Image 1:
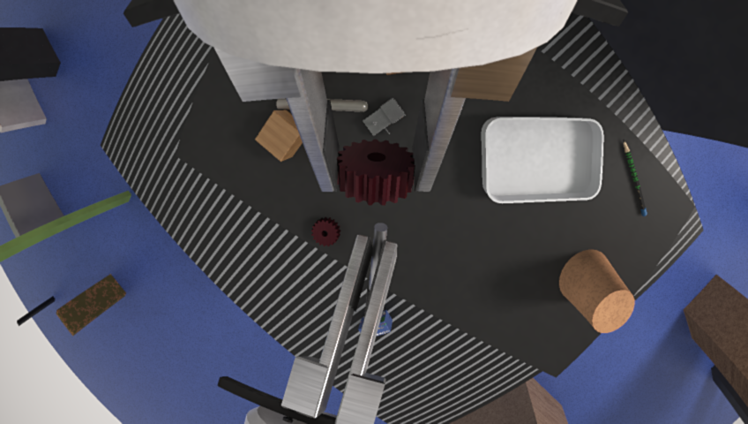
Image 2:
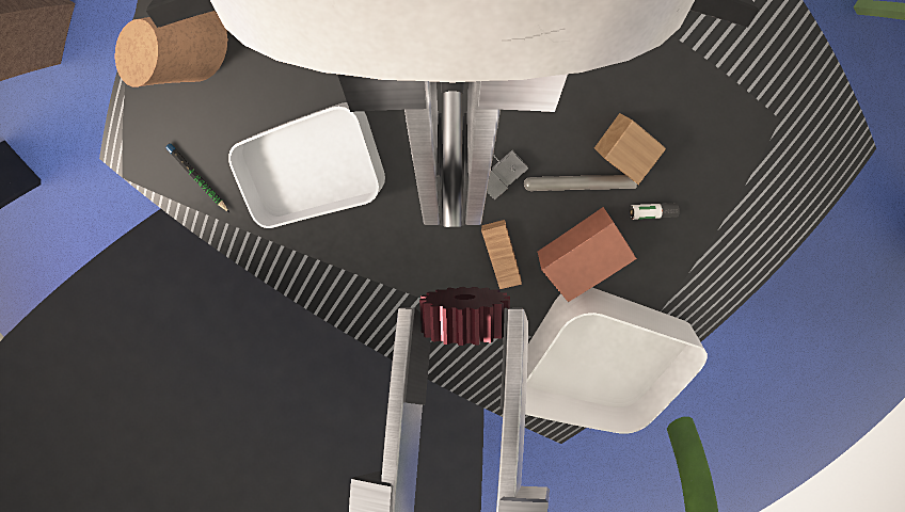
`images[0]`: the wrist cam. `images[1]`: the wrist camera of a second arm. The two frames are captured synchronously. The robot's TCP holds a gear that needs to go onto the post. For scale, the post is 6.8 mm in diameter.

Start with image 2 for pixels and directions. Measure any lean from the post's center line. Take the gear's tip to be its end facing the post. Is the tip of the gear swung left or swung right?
It's swung left.

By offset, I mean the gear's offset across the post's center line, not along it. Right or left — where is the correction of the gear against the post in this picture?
Left

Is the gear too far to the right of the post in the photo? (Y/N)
Y
